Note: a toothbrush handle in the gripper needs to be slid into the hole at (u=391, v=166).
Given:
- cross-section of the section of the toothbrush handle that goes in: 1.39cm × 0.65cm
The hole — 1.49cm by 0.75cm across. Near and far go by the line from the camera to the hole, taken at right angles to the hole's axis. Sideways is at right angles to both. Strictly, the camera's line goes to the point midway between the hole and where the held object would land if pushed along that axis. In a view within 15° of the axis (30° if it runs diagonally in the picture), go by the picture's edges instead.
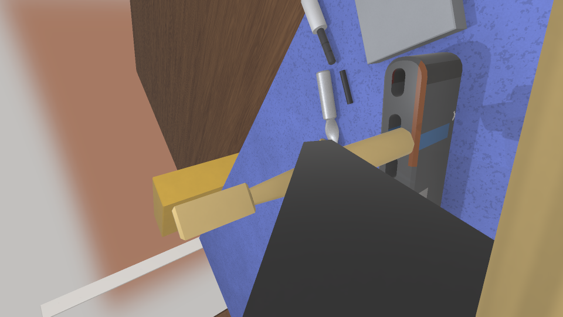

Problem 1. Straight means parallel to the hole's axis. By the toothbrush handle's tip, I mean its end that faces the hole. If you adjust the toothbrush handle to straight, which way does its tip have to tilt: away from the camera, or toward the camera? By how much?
Away from the camera, 4.4 degrees
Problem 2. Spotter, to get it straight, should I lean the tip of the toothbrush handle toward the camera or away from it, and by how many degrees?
Away from the camera, 4.4°
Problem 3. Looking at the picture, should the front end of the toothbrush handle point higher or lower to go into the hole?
higher
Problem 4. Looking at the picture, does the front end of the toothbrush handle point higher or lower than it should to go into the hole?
lower
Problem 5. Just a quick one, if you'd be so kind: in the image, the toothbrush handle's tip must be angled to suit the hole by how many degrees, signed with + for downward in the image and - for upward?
-1.6°
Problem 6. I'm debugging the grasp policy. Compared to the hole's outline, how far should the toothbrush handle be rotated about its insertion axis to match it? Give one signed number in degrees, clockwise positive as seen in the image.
28.0°
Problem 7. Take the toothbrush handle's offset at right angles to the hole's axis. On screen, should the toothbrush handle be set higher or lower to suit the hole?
lower
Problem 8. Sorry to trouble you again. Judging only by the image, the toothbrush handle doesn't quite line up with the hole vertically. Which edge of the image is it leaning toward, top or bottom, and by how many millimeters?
Top, 9.8 mm
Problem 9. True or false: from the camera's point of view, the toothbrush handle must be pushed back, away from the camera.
True
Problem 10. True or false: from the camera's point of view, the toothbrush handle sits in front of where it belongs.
True
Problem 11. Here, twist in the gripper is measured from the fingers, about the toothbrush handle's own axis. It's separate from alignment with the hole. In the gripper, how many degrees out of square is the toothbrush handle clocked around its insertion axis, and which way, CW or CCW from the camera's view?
28.0° CCW
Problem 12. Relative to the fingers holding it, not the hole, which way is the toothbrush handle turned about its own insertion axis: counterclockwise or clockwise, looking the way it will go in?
Counterclockwise
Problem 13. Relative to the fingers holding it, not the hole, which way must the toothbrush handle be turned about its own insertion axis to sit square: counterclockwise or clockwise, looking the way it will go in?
Clockwise
